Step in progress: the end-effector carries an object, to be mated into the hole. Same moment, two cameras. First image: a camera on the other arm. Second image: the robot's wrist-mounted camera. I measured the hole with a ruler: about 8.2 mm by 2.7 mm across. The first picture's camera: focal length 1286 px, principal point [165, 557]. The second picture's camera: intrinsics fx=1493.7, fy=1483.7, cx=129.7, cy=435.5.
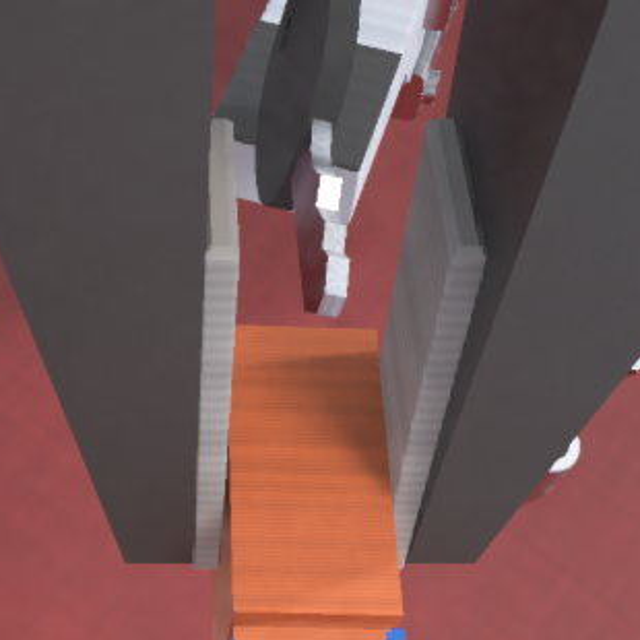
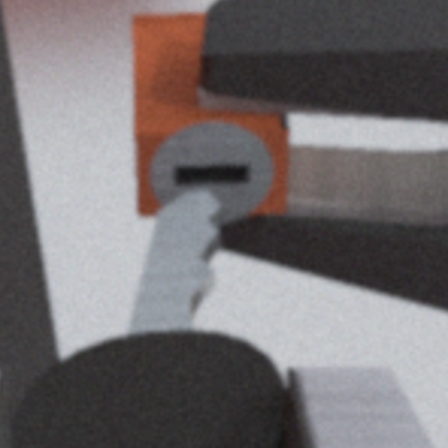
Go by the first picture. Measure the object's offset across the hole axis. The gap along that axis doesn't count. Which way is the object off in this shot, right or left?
It's off to the right.
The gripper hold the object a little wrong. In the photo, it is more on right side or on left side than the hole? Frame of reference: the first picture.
Right side
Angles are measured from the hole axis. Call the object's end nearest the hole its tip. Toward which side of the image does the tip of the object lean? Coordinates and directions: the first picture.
Right
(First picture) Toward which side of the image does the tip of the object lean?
Right
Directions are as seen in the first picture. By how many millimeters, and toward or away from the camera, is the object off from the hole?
2 mm away from the camera.
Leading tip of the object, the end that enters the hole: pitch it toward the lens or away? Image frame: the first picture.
Away
